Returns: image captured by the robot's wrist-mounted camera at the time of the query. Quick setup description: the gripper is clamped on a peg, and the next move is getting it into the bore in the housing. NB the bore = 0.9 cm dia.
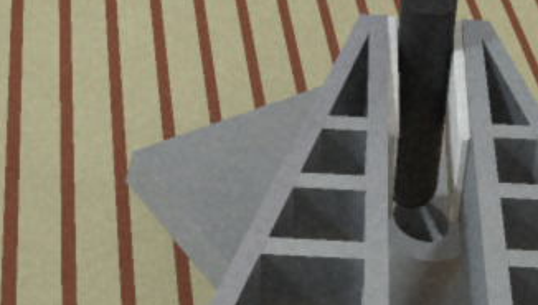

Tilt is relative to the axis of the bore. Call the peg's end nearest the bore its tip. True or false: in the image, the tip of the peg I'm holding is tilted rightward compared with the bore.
True
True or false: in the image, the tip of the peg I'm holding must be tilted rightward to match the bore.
False
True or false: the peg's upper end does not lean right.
true
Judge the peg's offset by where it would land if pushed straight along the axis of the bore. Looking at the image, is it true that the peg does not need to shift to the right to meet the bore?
No
